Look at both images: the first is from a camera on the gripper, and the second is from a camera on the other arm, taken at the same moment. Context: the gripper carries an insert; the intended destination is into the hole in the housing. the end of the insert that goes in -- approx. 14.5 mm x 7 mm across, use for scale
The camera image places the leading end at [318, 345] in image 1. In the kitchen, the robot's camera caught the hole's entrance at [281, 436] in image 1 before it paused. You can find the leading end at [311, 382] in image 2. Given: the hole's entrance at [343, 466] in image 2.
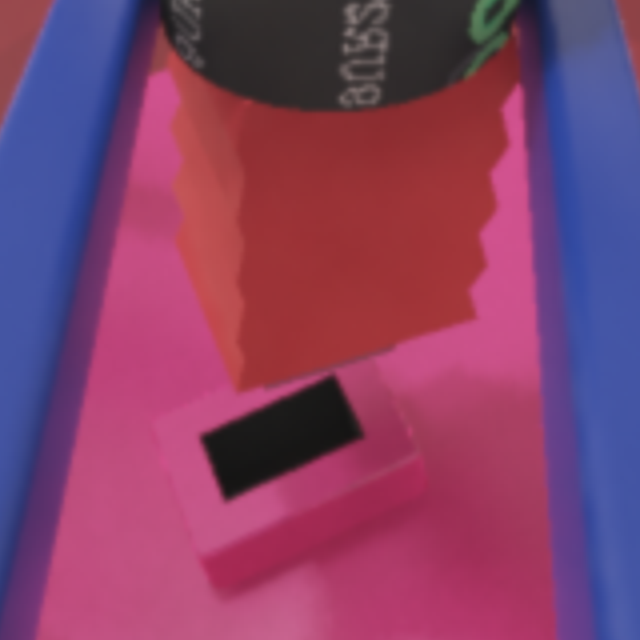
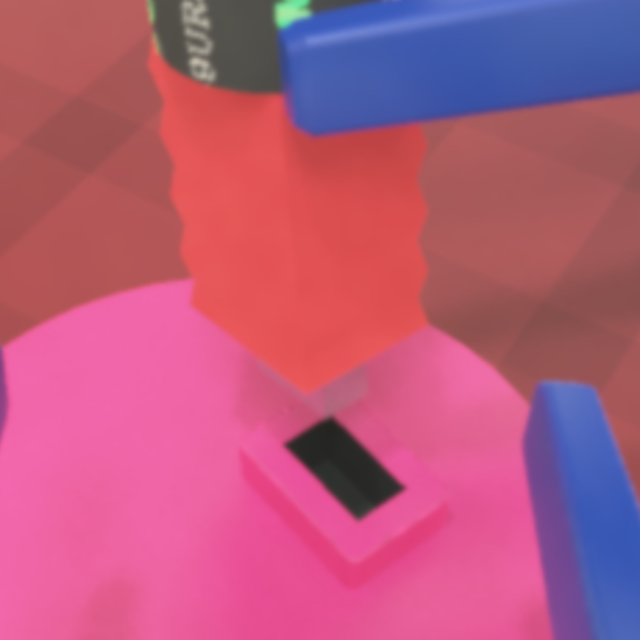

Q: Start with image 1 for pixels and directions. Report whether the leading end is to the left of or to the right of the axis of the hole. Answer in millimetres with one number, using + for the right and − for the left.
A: 6.9

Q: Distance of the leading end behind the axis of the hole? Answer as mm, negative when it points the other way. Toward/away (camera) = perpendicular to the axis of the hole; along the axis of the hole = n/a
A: 1.1

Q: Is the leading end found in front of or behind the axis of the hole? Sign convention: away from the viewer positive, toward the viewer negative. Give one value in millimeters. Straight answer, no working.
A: 1.1

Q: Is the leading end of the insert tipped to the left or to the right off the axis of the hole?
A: Left

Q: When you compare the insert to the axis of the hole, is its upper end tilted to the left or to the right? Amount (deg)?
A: 12.3 degrees right

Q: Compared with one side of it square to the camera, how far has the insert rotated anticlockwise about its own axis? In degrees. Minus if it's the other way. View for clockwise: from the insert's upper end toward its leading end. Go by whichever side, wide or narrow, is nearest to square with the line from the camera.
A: 24.6

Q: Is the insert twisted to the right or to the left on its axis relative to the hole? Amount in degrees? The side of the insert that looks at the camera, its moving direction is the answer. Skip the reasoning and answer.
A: 0.5 degrees left
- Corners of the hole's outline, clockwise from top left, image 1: [197, 435], [335, 372], [366, 437], [224, 504]
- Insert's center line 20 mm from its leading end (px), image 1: [327, 220]
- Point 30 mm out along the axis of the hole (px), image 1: [220, 275]
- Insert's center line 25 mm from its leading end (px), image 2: [297, 221]
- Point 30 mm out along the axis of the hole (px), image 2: [356, 320]
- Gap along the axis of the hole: 12.0 mm
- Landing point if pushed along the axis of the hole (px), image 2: [309, 436]
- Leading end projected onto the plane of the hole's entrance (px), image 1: [337, 405]
